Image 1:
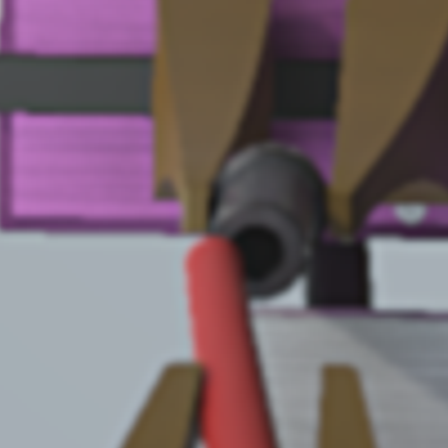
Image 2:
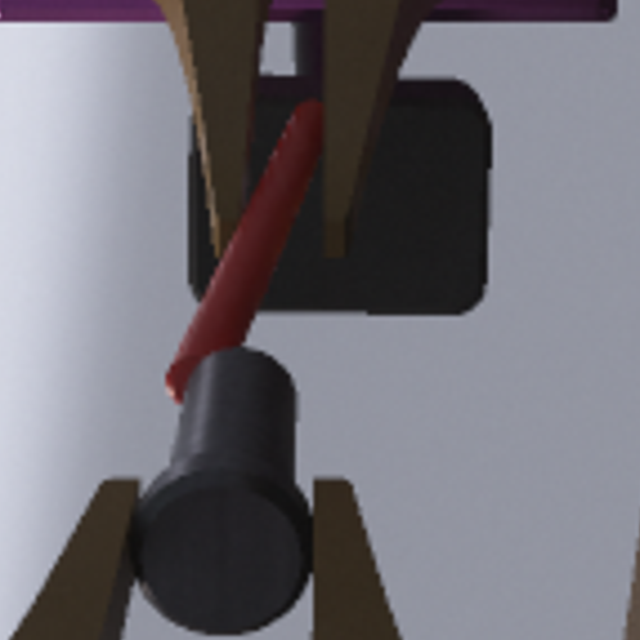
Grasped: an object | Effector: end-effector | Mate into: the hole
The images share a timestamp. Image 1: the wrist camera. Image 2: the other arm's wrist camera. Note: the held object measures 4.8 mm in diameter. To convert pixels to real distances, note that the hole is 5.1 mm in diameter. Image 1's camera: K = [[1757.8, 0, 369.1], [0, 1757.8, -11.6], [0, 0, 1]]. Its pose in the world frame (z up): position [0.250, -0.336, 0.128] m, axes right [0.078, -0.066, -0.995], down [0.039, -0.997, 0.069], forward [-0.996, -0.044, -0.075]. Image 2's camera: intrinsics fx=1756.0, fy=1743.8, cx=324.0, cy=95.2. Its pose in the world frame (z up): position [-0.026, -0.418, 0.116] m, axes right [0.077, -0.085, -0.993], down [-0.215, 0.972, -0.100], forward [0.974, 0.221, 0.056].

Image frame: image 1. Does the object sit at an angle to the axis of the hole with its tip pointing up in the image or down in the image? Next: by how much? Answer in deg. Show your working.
Tip at (212, 262)
30 mm back along its center line: (232, 389)
If it were straight, that would be at (172, 350)
The difference has a component of 40.1 px down in the image
At about 14.58 px/mm, that's 40.1 / 14.58 = 2.8 mm
Its back end leans asin(2.8 / 30) = 5° that way, so its tip points up in the image
Answer: 5° up
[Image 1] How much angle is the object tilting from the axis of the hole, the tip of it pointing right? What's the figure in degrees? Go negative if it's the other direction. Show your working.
Tip at (212, 262)
30 mm back along its center line: (232, 389)
If it were straight, that would be at (172, 350)
The difference has a component of 58.9 px right
At about 14.74 px/mm, that's 58.9 / 14.74 = 4.0 mm
Its back end leans asin(4.0 / 30) = 8° that way, so its tip points left
Answer: -8
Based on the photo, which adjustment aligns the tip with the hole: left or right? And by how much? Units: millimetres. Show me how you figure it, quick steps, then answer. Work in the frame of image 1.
Tip at (212, 262), hole at (255, 252)
Gap along the axis ≈ 0.4 mm
Pushed straight in, it lands at (212, 261)
Its miss has a component of 43.4 px left
Scale that way ≈ 11.77 px/mm
Offset = 43.4 / 11.77 = 3.7 mm
Answer: 3.7 mm right
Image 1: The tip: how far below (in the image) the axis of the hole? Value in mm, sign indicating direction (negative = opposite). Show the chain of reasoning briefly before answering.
Tip at (212, 262), hole at (255, 252)
Gap along the axis ≈ 0.4 mm
Pushed straight in, it lands at (212, 261)
Its miss has a component of 8.6 px down in the image
Scale that way ≈ 11.67 px/mm
Offset = 8.6 / 11.67 = 0.7 mm
Answer: 0.7
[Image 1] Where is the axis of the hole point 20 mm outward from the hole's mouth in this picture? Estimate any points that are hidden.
(238, 305)
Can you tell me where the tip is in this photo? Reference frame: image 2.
(193, 386)
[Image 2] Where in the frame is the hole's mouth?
(240, 398)
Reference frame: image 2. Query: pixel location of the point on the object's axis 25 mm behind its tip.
(249, 260)
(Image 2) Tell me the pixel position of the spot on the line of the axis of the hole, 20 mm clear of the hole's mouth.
(251, 311)
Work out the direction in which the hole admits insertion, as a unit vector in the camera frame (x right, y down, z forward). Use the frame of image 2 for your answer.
[0.00, 0.22, -0.98]
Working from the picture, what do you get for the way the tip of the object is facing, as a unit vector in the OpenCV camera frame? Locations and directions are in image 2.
[-0.13, 0.31, -0.94]
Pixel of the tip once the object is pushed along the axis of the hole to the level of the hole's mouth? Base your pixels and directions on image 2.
(193, 388)
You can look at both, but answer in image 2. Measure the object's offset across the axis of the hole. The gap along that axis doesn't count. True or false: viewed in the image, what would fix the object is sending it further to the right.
True
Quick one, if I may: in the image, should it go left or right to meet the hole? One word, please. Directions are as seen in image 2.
right
